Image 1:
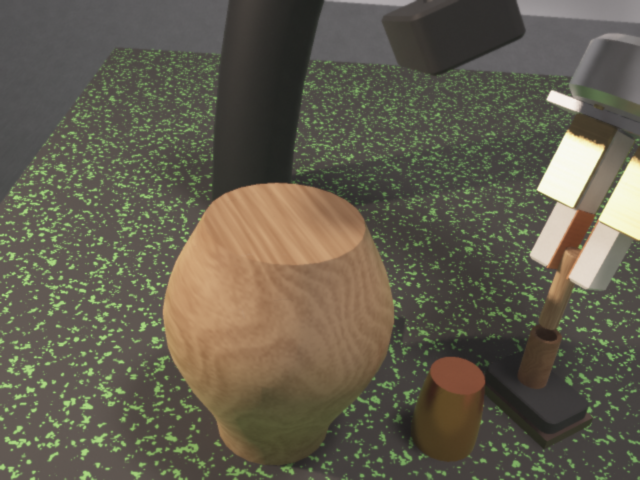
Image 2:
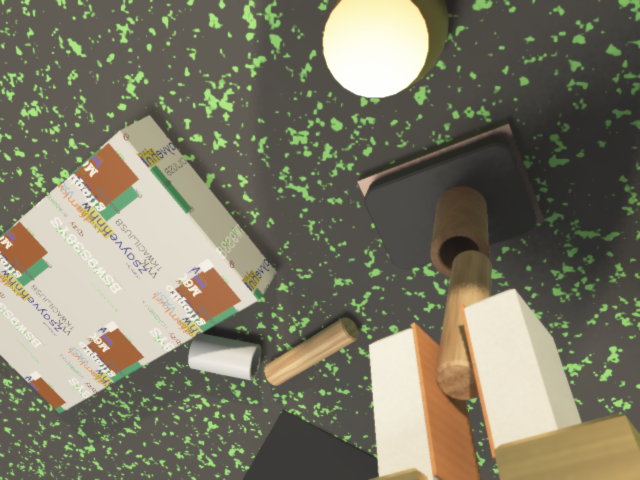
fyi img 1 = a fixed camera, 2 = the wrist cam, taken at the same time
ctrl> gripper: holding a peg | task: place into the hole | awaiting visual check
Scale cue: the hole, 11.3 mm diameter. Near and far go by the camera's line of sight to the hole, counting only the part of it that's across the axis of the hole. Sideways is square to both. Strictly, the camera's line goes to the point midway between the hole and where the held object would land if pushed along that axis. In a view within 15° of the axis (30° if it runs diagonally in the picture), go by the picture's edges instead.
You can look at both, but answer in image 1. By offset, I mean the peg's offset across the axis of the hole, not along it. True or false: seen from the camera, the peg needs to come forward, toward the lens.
True

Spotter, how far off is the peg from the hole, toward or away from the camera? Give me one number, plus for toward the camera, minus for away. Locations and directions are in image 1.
-3.7 mm

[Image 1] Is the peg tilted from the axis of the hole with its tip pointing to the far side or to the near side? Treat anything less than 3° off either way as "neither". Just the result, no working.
neither

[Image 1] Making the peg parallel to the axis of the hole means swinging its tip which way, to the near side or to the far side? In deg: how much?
Near side, 1°

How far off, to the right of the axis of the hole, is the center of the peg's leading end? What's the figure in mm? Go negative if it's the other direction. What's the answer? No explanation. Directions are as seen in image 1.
-0.9

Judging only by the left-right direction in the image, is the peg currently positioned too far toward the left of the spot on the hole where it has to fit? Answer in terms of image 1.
Yes

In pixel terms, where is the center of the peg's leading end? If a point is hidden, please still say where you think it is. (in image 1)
(547, 324)

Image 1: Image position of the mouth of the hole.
(546, 333)

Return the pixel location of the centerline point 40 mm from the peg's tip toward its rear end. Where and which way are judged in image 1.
(570, 264)

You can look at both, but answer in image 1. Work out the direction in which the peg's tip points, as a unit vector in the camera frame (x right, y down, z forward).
[-0.11, 0.83, 0.55]

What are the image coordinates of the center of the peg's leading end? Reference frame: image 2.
(472, 266)

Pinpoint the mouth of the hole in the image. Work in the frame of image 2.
(459, 254)

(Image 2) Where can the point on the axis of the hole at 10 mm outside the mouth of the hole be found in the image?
(458, 271)

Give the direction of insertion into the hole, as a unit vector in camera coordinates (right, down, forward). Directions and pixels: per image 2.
[0.24, -0.44, 0.87]

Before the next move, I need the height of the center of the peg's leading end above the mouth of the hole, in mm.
3.9 mm

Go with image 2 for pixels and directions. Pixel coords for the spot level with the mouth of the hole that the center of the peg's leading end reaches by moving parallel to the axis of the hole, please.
(472, 259)

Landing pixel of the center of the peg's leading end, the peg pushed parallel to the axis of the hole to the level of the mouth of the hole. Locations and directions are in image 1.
(546, 329)
